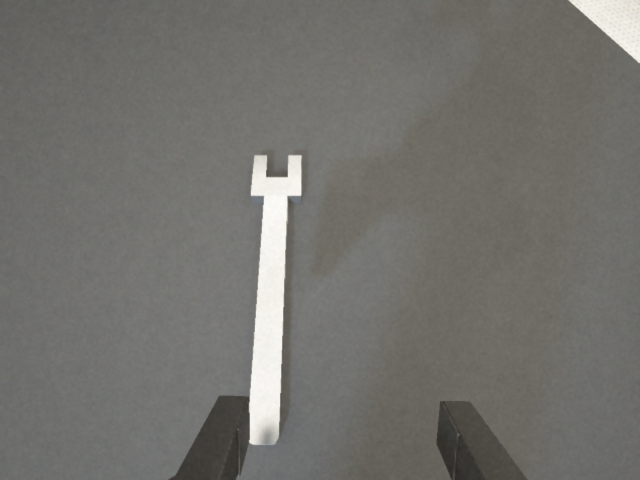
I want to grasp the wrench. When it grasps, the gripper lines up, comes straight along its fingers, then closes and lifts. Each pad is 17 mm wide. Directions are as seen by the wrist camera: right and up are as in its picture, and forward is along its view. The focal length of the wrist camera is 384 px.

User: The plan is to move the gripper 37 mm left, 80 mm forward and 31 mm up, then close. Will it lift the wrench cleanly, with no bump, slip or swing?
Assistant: Yes.

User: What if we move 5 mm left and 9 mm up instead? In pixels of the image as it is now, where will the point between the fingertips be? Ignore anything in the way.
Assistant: (329, 395)

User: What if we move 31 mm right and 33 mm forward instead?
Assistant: (411, 384)

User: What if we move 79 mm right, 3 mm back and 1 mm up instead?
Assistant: (579, 421)

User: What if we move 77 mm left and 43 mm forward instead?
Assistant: (168, 376)

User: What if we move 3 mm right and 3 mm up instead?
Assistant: (352, 410)

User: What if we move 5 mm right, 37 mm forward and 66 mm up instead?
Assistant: (350, 230)
